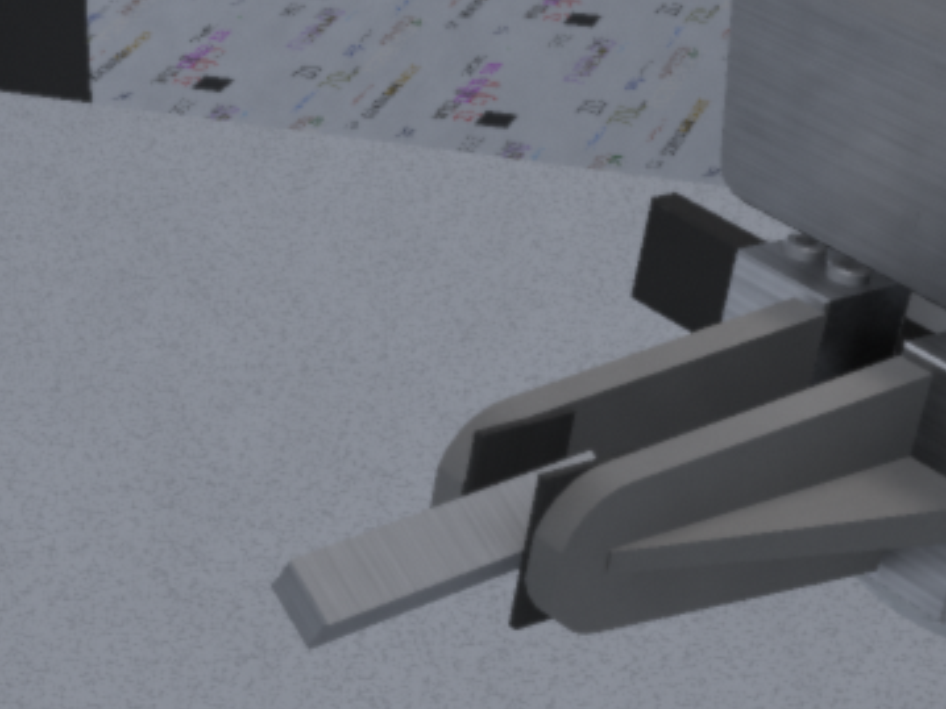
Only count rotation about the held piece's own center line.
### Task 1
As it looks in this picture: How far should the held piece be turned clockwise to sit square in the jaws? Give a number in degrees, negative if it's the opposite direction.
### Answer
-30
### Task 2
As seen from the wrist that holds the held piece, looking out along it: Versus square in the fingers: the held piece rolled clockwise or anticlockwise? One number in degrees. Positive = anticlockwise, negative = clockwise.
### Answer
+30
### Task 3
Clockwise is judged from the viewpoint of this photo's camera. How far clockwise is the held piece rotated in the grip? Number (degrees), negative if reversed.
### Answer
+30
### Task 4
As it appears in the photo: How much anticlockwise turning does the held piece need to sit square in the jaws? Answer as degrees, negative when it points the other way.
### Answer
+30
